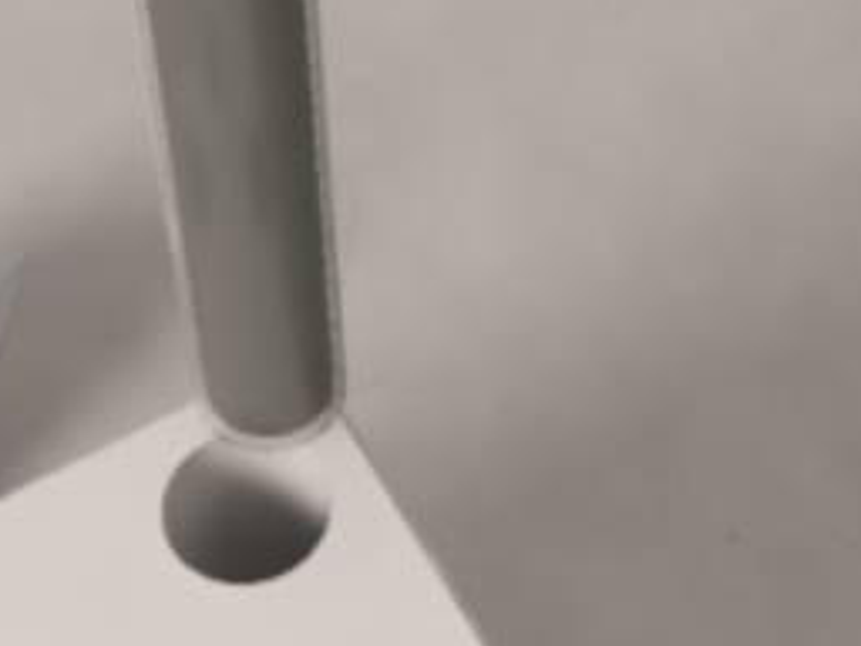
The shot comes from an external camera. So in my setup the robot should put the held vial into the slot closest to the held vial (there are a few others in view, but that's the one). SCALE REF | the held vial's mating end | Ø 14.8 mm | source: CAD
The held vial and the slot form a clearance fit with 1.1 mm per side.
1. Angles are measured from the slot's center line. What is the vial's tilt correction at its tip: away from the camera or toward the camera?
The tip needs 4° away from the camera.
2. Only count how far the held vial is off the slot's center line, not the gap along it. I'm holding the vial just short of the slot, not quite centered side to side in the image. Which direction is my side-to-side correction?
Leftward.
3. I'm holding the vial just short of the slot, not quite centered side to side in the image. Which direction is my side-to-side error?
Rightward.
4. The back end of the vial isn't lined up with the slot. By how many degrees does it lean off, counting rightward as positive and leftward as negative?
+4°
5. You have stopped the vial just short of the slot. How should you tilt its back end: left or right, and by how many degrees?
Left, 4°
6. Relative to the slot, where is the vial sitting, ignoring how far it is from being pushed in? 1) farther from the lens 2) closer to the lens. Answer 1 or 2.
1
